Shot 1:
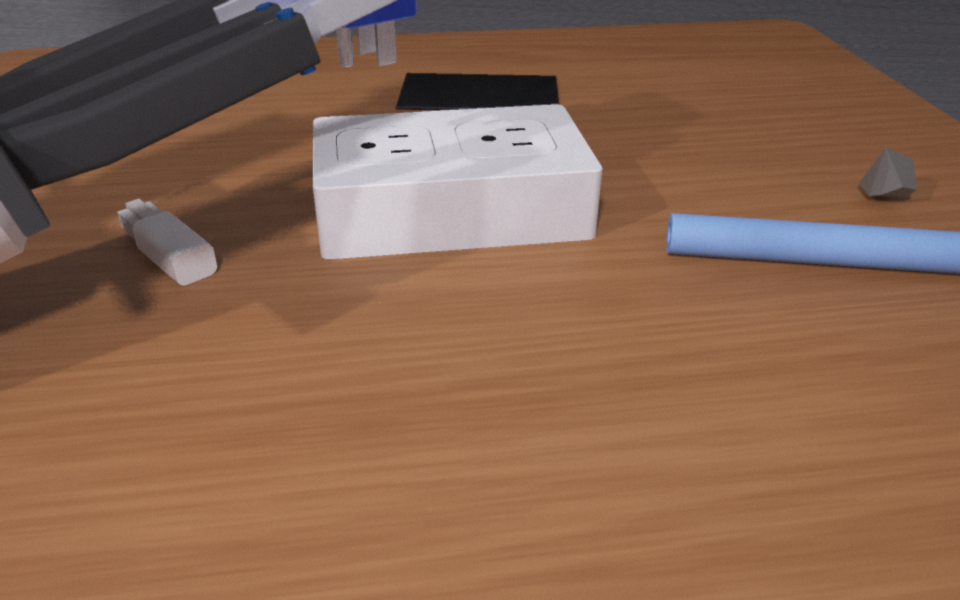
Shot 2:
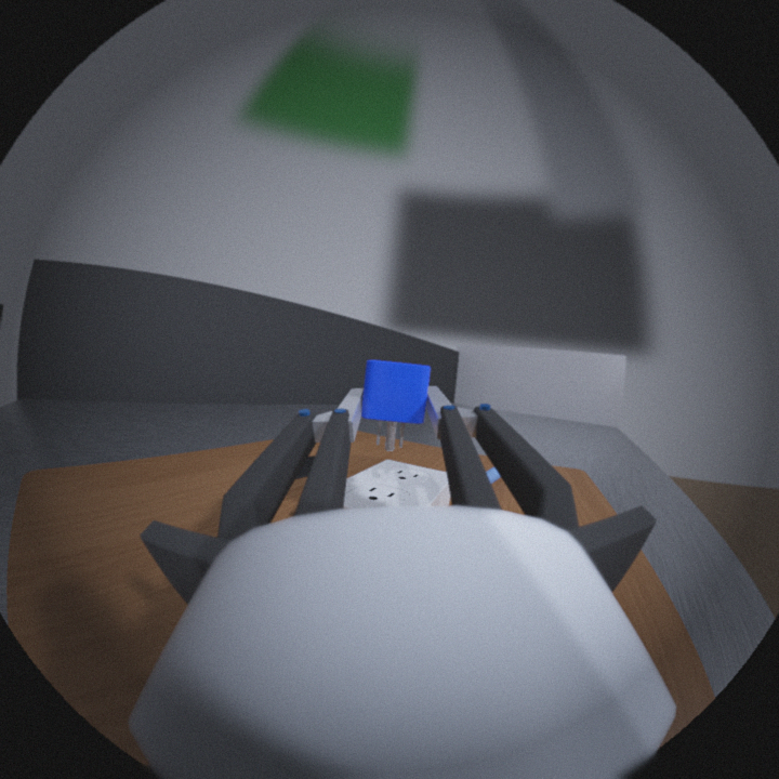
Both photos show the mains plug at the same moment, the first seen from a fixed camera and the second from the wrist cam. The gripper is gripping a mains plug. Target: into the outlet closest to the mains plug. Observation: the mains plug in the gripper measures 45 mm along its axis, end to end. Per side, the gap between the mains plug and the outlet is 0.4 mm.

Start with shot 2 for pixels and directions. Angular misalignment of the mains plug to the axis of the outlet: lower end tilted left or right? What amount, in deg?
0°
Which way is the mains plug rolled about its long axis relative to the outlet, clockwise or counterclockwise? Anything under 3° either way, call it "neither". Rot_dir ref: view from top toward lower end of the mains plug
Counterclockwise
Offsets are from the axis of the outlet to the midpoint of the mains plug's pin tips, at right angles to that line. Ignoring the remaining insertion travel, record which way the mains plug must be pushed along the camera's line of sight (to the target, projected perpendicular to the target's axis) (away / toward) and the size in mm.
Away, 7.9 mm
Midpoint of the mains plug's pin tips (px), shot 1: (363, 61)
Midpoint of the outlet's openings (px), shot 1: (385, 144)
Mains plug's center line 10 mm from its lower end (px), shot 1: (360, 30)
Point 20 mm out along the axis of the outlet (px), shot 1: (381, 89)
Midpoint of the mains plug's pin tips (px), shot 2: (389, 447)
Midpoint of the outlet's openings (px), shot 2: (377, 494)
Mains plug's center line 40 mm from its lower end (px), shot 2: (397, 372)
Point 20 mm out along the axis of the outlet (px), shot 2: (381, 463)
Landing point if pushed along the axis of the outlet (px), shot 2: (383, 501)
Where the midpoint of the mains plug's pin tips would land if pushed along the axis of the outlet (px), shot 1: (369, 153)
